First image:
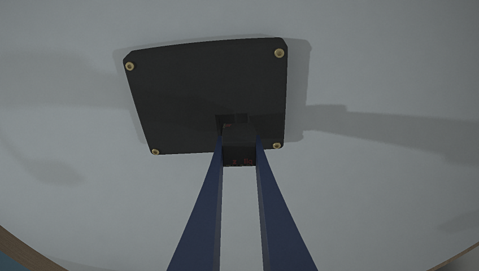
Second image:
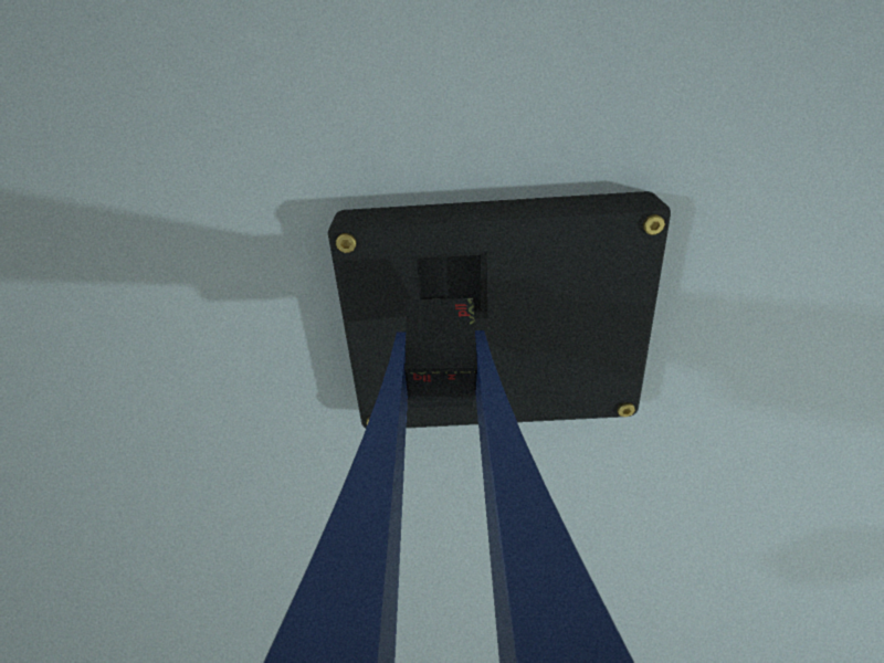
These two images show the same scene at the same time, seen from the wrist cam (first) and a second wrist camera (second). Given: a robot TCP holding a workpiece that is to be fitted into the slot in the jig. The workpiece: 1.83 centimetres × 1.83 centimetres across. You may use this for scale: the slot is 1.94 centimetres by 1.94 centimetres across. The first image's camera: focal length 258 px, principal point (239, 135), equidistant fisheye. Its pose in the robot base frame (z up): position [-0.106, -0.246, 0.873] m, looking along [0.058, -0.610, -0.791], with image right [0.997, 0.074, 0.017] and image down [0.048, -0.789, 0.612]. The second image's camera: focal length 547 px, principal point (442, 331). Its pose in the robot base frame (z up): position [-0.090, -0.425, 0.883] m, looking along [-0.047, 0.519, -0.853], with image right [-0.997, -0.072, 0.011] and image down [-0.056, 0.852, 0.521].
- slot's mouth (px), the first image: (233, 127)
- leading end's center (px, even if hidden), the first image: (238, 136)
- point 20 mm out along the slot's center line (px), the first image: (233, 146)
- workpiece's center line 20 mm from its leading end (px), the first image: (239, 148)
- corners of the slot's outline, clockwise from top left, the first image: (217, 116), (247, 115), (248, 138), (220, 139)
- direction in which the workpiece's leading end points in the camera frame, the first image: [-0.01, -0.31, 0.95]
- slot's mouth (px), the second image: (450, 288)
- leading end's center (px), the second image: (440, 318)
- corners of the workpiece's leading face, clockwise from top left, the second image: (409, 299), (470, 298), (468, 336), (412, 337)
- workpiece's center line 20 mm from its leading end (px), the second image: (441, 375)
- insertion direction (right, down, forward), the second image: [-0.01, -0.52, 0.85]
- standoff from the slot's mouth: 14 mm
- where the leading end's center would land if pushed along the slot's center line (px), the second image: (440, 296)
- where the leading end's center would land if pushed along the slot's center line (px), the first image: (238, 124)

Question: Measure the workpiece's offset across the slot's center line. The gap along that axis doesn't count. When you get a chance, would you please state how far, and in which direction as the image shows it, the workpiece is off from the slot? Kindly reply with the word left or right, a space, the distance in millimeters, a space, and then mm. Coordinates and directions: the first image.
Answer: right 3 mm

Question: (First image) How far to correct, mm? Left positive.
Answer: 3 mm

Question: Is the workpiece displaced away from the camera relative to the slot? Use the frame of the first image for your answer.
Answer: No

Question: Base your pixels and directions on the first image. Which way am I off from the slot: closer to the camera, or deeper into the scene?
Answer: Closer to the camera.

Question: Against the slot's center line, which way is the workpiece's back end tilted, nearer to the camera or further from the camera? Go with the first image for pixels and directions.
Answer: nearer

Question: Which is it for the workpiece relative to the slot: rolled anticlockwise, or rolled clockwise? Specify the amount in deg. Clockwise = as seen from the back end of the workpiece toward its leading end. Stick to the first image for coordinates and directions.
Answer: clockwise, 2°

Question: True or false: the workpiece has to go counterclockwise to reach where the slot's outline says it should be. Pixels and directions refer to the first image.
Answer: True.

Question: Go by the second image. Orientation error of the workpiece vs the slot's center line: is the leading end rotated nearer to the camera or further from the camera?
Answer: nearer

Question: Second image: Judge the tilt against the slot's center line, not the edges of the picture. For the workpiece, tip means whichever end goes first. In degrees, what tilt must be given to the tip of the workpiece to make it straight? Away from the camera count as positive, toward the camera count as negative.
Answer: +19°
